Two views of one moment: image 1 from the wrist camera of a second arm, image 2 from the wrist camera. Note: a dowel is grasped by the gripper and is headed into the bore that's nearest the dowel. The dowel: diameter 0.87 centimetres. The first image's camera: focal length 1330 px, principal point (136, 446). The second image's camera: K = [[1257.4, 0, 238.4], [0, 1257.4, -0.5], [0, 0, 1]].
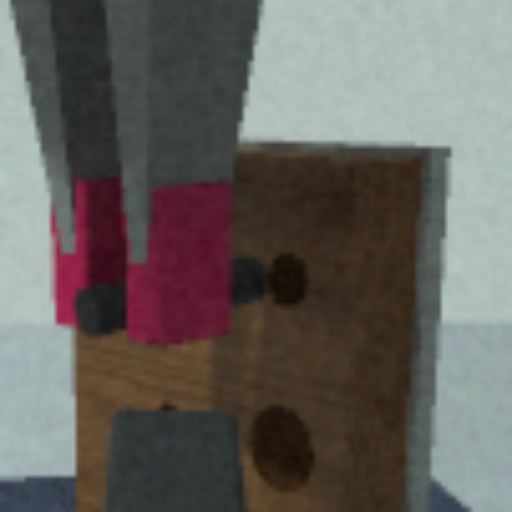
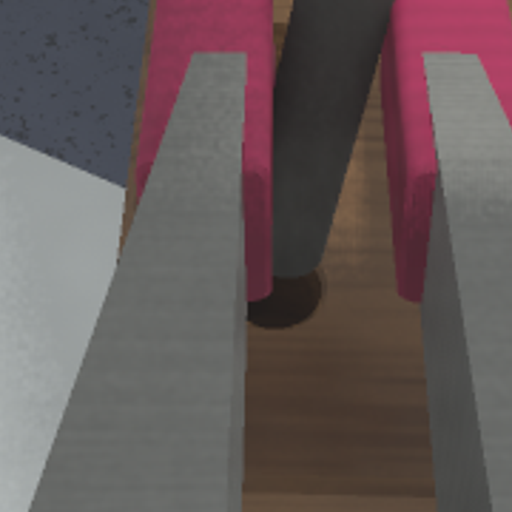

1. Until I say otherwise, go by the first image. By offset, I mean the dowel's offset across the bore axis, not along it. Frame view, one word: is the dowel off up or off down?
up
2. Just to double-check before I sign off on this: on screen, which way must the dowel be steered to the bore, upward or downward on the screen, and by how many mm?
Downward, 1.0 mm
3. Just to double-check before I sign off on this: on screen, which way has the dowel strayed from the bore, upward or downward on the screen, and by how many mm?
Upward, 1.0 mm
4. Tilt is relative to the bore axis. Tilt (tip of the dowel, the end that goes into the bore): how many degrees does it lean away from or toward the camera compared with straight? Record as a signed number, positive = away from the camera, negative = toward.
-10°
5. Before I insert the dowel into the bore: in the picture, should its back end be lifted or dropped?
Lifted
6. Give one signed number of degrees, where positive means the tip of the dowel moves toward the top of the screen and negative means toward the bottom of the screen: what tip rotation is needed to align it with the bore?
-4
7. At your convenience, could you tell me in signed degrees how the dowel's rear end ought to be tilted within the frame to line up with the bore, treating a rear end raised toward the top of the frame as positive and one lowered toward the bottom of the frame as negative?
+4°
